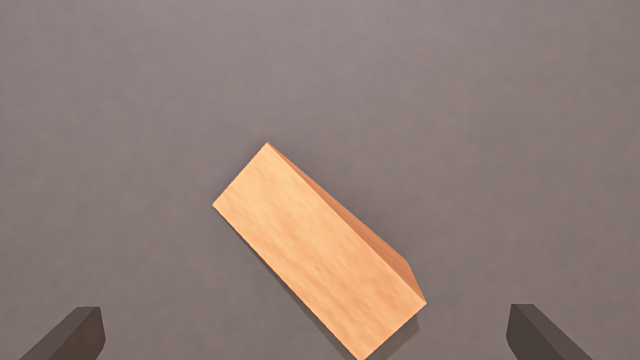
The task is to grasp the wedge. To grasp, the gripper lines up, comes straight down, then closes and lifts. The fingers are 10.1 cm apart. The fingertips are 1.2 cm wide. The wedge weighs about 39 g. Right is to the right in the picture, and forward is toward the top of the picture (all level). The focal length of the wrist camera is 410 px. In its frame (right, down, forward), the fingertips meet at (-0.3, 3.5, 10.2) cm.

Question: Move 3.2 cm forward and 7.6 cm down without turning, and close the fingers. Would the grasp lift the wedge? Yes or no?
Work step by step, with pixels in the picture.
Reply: Open fingertips: (181, 134) and (432, 136)
Their height above the table: 1.4 cm
Way in: clear.
Between the pads: nothing. They close 1.1 cm short of it.
Answer: No

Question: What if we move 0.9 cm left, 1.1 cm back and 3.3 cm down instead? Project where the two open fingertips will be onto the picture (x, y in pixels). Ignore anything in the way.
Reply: (130, 288) and (432, 287)

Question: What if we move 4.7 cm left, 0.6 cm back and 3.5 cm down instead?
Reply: (9, 275) and (317, 273)
